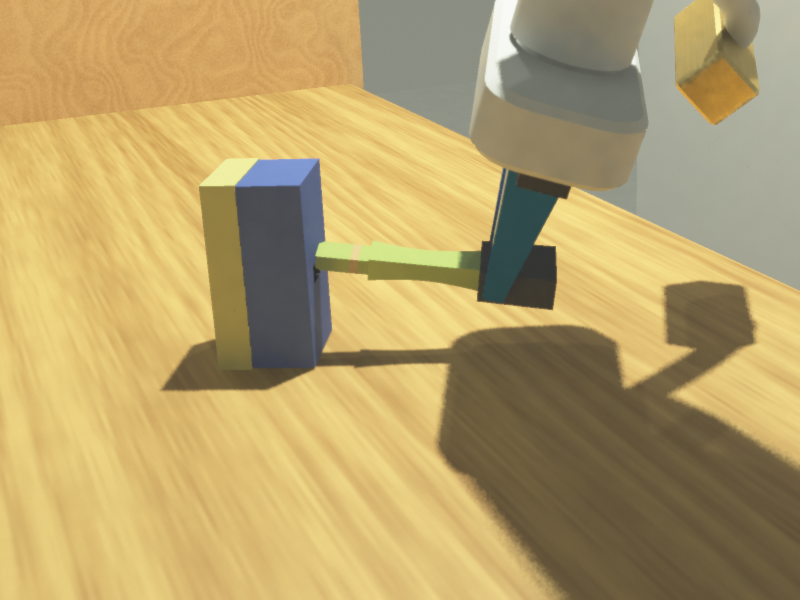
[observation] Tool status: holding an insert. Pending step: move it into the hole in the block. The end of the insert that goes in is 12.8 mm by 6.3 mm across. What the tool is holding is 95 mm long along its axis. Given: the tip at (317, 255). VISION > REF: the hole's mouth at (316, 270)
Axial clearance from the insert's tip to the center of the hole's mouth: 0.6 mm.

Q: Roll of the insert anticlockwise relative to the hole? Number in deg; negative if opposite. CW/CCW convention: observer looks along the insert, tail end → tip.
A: 10
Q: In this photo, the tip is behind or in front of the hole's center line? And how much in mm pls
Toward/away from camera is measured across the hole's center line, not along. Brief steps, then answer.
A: Tip at (317, 255), hole at (316, 270)
Gap along the axis ≈ 0.6 mm
Pushed straight in, it lands at (315, 255)
Its miss has a component of 0.8 px toward the viewer
Scale that way ≈ 0.48 px/mm
Offset = 0.8 / 0.48 = 1.7 mm
=> 1.7 mm in front
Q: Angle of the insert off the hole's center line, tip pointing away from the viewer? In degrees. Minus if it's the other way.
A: -4
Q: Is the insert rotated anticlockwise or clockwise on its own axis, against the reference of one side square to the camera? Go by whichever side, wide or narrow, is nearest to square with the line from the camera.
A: anticlockwise
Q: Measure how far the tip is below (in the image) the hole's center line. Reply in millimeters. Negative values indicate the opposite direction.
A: -6.0
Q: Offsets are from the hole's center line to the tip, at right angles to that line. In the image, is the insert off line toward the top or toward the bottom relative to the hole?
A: Toward the top
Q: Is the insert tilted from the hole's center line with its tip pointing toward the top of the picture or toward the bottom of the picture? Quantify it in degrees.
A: 6 degrees up
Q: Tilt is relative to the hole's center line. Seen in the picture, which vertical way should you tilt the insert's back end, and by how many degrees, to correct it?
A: Up, 6°
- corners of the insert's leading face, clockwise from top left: (319, 243), (318, 254), (315, 267), (315, 256)
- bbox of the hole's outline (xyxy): [312, 256, 320, 284]
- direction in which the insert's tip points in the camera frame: [-0.99, -0.10, 0.05]
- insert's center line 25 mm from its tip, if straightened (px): (378, 254)
